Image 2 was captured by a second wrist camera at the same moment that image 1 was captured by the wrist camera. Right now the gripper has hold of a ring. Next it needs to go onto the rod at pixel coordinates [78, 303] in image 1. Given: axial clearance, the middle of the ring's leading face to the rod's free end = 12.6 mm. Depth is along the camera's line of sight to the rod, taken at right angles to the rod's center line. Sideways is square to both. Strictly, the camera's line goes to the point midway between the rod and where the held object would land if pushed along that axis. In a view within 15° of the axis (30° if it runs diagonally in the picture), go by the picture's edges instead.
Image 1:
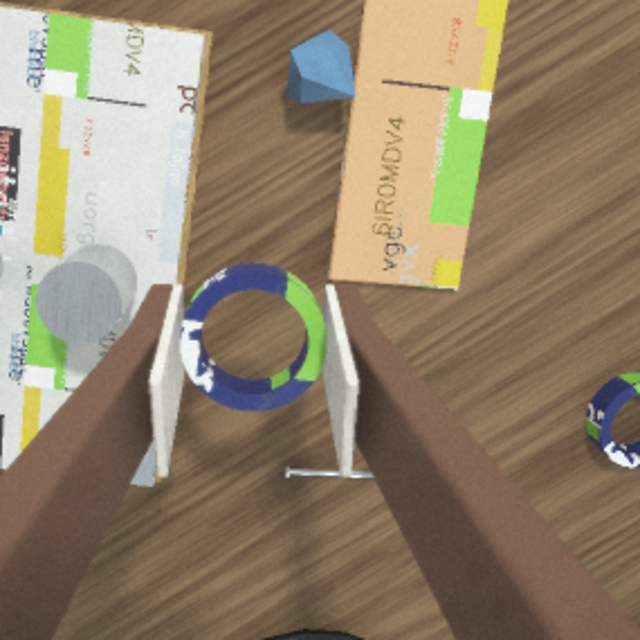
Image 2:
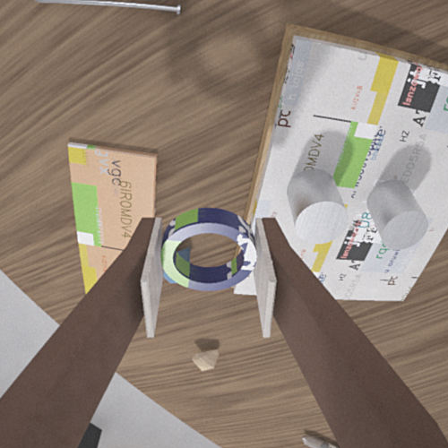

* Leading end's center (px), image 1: (253, 330)
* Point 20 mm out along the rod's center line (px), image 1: (52, 330)
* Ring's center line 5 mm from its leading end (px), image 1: (253, 338)
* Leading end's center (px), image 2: (208, 243)
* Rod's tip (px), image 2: (322, 223)
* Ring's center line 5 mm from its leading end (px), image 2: (208, 253)
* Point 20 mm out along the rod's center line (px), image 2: (334, 262)
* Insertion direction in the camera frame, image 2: [0.00, -0.59, 0.81]
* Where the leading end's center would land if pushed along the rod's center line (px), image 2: (208, 218)
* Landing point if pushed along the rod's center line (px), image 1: (253, 313)
